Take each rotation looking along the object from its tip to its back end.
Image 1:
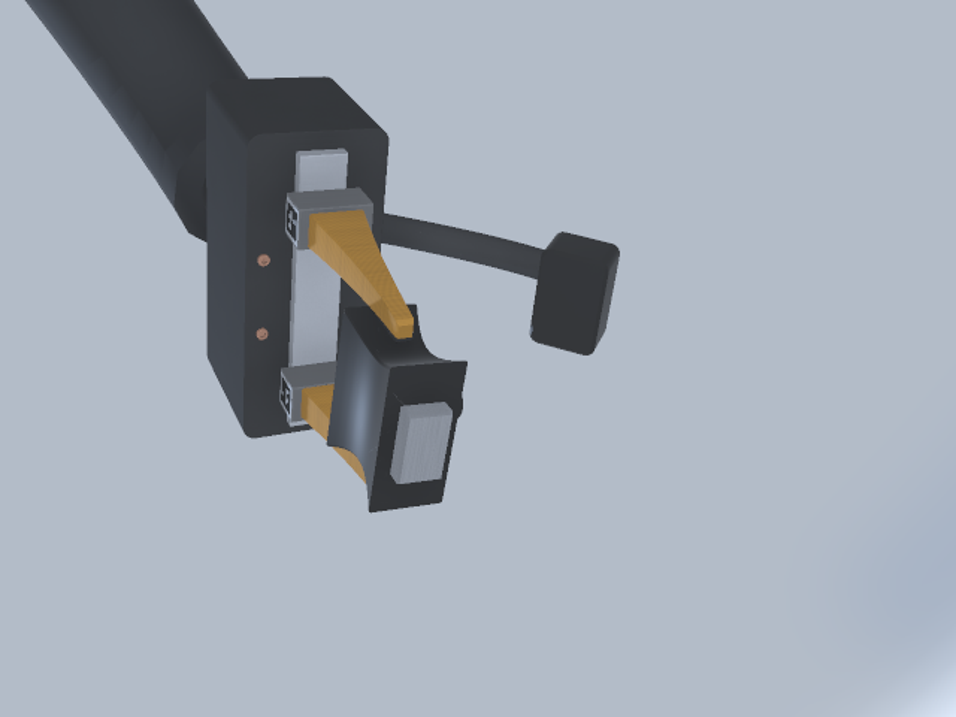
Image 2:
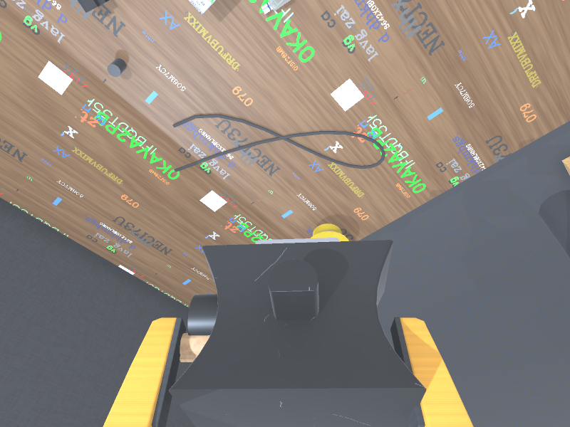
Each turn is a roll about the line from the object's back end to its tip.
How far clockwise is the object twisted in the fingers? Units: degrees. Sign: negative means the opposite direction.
4.2
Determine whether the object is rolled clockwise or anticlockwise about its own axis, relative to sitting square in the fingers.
Clockwise
